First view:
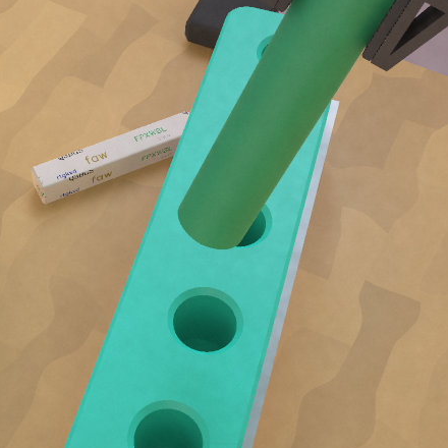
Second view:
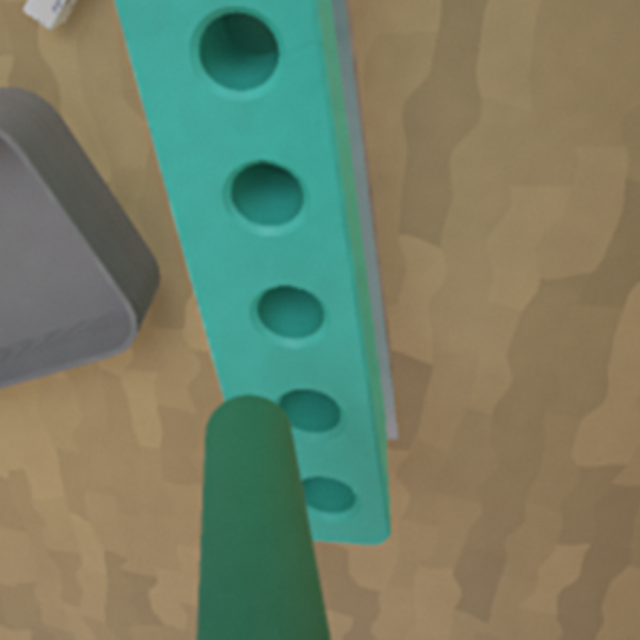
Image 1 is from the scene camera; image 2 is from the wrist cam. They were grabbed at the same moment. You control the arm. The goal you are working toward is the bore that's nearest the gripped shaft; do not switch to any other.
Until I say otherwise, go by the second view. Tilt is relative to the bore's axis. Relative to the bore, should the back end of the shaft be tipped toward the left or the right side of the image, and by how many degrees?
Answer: Toward the left side, 9.9 degrees
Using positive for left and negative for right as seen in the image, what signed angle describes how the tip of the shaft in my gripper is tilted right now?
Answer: 9.9°
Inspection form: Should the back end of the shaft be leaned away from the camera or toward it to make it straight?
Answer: The back end should be leaned 18.7° away from the camera.
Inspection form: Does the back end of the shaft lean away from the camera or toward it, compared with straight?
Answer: The back end leans 18.7° toward the camera.
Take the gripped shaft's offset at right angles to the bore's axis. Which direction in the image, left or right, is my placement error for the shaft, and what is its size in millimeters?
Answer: Left, 4.9 mm
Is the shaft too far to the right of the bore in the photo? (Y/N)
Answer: N
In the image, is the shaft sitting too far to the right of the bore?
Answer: No
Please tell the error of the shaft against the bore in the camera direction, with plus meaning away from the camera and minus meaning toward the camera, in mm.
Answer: -3.9 mm
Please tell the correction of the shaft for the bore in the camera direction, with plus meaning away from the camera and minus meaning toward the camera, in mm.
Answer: +3.9 mm
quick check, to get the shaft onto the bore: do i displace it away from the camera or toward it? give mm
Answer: away from the camera, 3.9 mm
